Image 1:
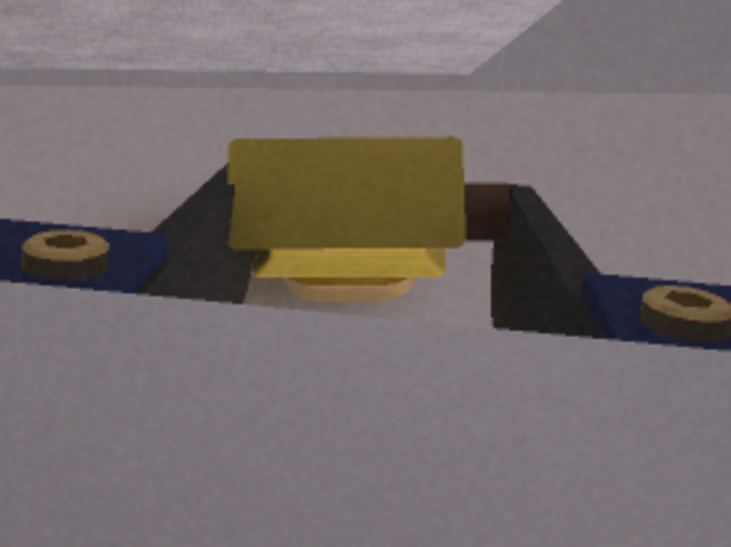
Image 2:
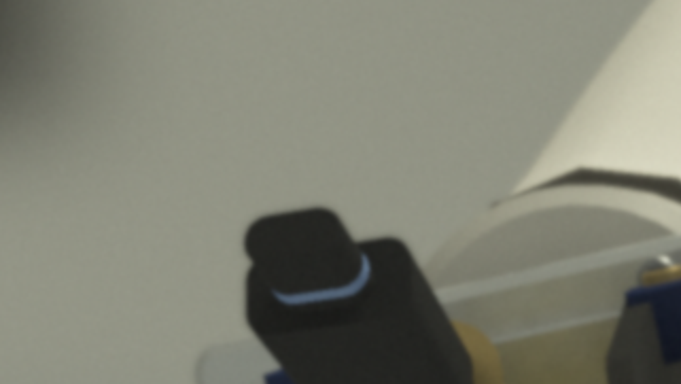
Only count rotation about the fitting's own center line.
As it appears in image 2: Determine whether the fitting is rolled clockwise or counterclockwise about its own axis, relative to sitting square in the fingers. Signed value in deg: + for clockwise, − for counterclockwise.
5.6
